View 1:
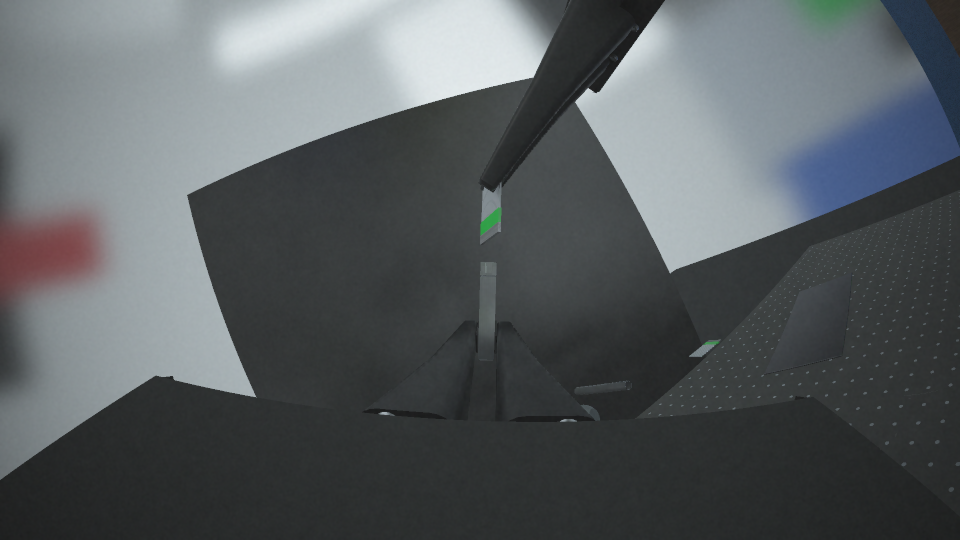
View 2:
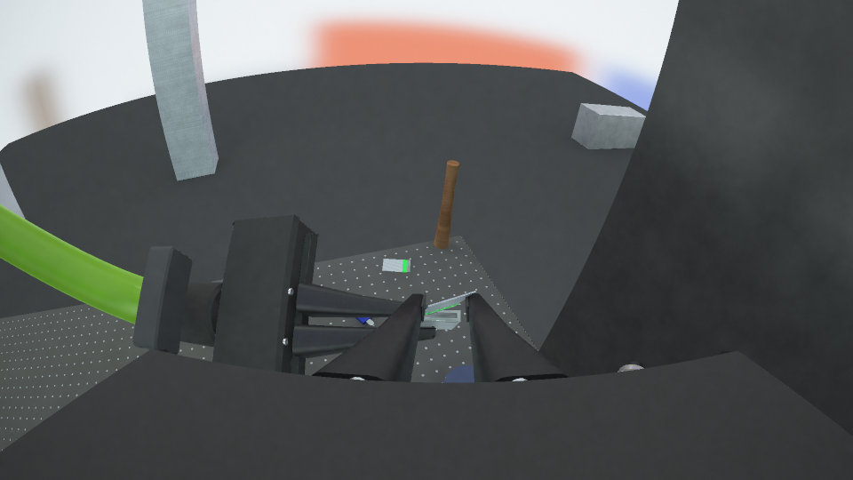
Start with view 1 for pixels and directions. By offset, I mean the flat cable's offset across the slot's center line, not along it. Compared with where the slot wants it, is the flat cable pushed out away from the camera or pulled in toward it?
Pulled in
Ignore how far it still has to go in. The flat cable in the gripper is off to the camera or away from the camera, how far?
To the camera, 1.9 mm.
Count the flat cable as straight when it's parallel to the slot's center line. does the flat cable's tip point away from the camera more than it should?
no
